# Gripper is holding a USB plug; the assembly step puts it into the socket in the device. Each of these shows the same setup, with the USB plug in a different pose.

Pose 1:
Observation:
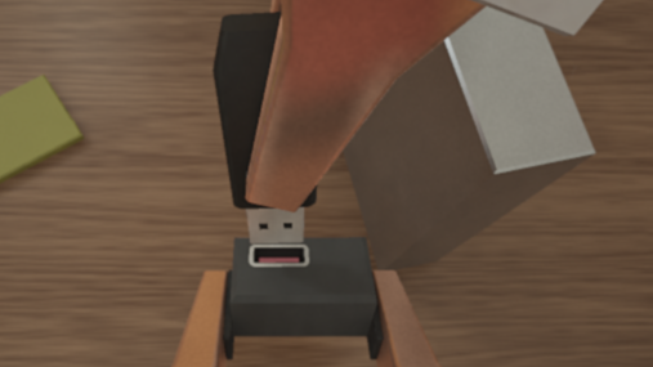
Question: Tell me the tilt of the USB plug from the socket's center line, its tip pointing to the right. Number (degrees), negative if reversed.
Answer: 2
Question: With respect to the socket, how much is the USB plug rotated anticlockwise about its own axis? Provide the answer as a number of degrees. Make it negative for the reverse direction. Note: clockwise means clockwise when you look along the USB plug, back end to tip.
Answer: 0
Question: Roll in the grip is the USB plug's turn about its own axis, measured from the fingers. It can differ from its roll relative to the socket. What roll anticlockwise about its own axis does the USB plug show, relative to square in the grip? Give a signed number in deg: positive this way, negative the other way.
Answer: 0
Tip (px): [276, 236]
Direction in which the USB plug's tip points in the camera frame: [0.06, 0.59, 0.80]

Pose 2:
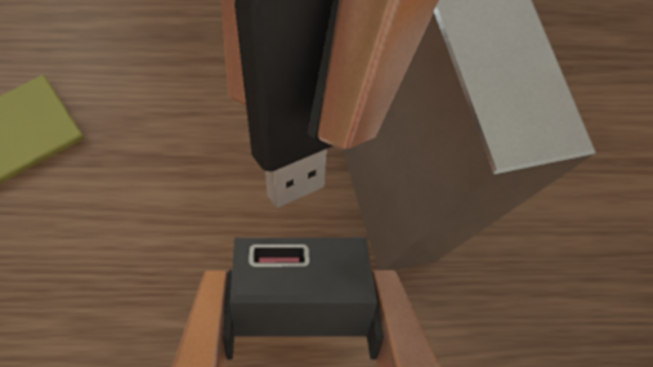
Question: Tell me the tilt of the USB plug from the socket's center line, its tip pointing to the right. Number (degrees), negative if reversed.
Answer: 3
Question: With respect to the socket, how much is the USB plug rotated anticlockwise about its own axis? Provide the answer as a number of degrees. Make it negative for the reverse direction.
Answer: 28
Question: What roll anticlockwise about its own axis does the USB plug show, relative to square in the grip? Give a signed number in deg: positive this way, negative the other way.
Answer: -21
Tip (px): [295, 191]
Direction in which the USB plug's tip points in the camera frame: [0.06, 0.53, 0.85]

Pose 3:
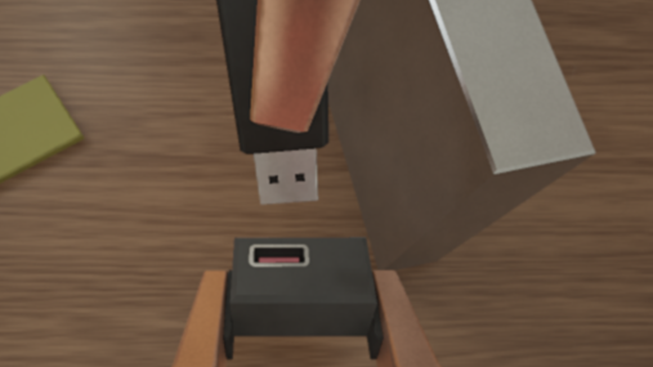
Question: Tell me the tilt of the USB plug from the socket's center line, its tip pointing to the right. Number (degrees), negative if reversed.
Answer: 6
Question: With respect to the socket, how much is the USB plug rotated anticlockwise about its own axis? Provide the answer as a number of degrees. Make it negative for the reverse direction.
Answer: -1
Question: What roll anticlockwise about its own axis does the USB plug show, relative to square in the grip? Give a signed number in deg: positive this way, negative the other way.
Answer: -1
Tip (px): [289, 197]
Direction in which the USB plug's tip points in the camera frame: [0.11, 0.74, 0.66]

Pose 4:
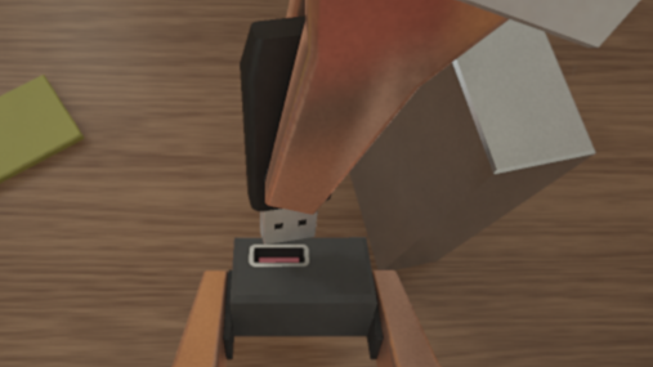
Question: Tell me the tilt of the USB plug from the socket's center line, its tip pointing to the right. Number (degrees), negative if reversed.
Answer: 0
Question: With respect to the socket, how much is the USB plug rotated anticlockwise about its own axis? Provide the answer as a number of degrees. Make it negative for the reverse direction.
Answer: 12
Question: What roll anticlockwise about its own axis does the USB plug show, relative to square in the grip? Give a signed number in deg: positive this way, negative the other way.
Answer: 12
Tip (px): [287, 234]
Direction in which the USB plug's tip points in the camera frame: [0.01, 0.57, 0.82]

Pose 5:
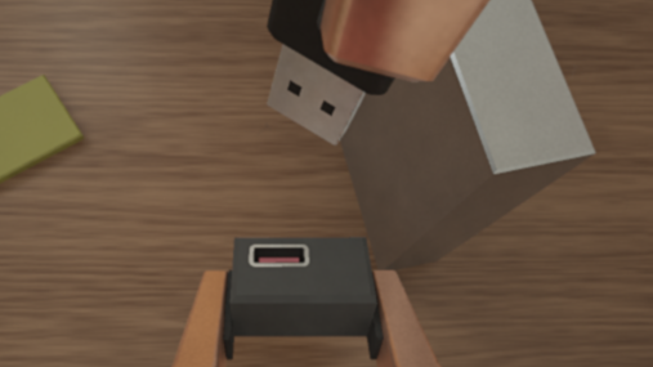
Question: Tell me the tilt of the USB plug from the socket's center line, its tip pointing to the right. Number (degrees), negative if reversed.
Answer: -12
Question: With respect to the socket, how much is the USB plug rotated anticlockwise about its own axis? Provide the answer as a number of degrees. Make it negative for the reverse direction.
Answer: -28
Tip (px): [307, 116]
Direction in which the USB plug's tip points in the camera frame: [-0.18, 0.35, 0.92]

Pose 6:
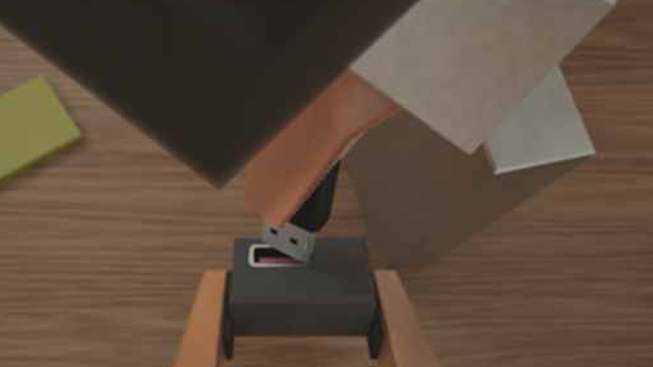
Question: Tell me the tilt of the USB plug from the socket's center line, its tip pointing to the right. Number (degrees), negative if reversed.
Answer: -2
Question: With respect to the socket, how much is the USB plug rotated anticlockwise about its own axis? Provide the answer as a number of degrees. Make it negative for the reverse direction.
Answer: -32
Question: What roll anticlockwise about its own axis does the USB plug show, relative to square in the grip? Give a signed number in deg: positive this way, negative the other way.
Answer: 0
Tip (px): [287, 246]
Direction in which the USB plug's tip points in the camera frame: [-0.02, 0.59, 0.81]

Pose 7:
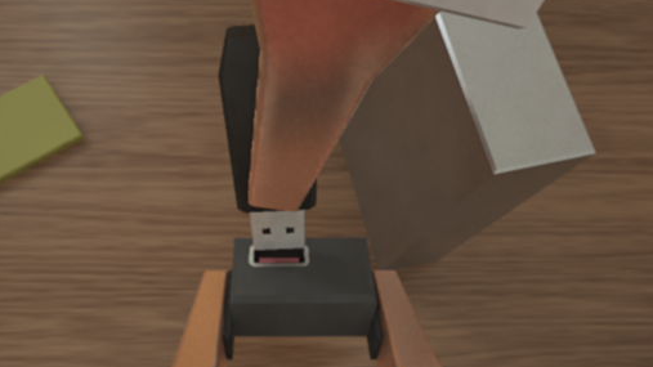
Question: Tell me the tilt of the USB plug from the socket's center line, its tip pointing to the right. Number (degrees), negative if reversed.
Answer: 3
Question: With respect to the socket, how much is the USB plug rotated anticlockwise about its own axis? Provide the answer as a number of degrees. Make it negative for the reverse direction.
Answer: 0
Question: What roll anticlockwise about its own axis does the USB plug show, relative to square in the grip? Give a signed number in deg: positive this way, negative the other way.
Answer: 0
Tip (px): [279, 243]
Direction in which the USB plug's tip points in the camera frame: [0.07, 0.68, 0.73]

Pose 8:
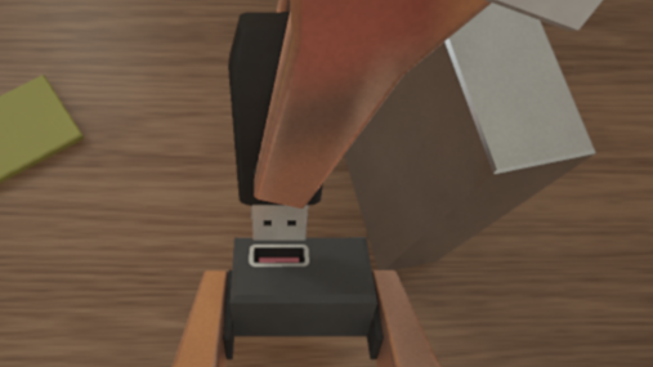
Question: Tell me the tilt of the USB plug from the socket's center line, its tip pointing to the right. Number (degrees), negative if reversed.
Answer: 0
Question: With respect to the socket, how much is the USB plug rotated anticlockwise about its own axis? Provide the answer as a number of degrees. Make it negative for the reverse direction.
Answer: 0
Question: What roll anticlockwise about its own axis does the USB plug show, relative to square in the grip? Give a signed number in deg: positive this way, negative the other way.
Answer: 0
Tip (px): [279, 233]
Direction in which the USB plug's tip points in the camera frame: [0.01, 0.59, 0.81]
